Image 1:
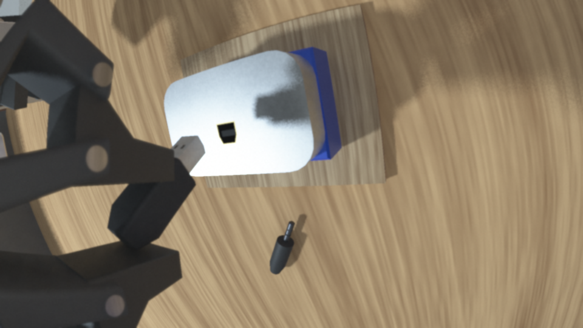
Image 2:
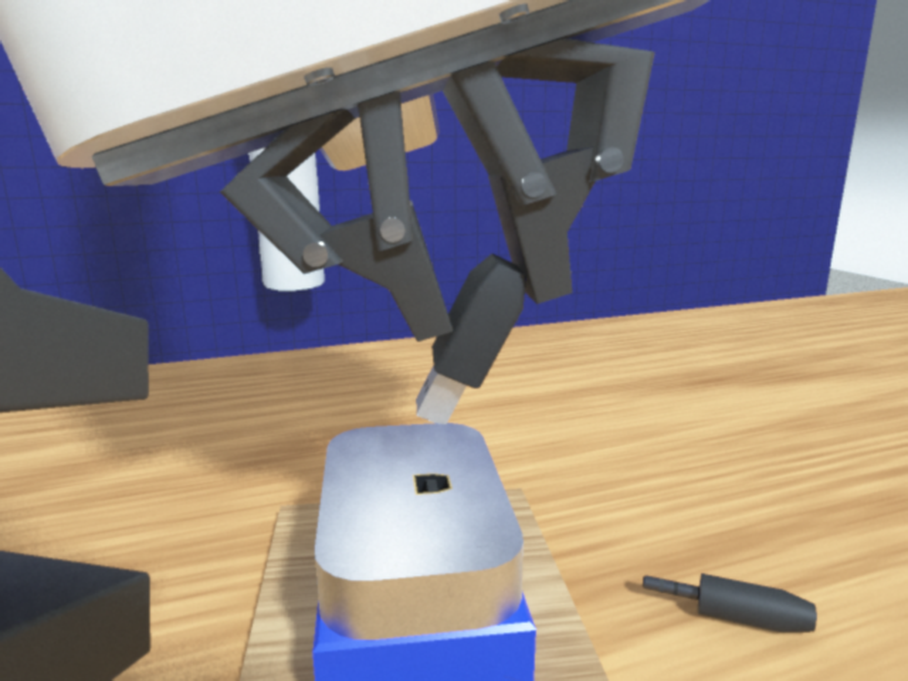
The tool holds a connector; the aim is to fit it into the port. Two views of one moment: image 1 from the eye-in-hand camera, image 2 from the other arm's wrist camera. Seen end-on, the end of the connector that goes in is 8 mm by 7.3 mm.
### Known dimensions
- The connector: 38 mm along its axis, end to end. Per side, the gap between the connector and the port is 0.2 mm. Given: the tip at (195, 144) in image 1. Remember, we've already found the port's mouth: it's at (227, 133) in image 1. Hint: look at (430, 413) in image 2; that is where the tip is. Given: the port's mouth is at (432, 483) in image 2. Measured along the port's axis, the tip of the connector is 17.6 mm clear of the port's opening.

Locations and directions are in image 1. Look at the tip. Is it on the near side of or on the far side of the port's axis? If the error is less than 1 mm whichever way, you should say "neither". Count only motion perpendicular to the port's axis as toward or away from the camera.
neither

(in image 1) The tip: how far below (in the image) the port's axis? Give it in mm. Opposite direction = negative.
-0.2

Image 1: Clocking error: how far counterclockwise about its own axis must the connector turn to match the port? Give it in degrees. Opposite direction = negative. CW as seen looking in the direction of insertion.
3

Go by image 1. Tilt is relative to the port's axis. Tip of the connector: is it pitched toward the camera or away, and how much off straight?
Toward, 9°

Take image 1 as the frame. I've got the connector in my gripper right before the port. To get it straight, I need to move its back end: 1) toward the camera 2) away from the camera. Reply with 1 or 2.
1

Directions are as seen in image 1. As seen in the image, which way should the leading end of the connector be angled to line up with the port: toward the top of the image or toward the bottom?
bottom

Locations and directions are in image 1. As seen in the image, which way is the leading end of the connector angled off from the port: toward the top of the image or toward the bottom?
top
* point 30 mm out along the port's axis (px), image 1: (167, 154)
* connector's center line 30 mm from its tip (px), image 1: (137, 216)
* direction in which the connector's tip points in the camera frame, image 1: [0.34, -0.68, 0.65]
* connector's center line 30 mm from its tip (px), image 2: (491, 296)
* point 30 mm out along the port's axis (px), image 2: (430, 361)
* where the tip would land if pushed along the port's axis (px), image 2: (431, 483)
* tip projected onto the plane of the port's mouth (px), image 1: (227, 132)
